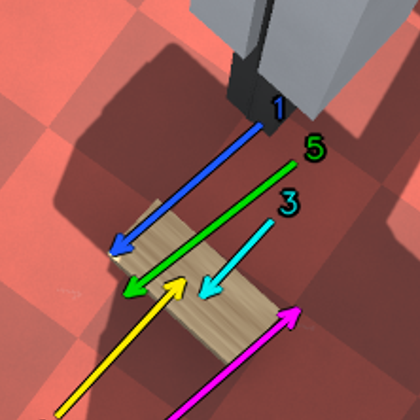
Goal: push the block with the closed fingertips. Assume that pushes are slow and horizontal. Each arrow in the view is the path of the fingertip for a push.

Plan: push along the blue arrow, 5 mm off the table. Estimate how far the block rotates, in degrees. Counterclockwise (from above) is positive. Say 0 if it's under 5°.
53
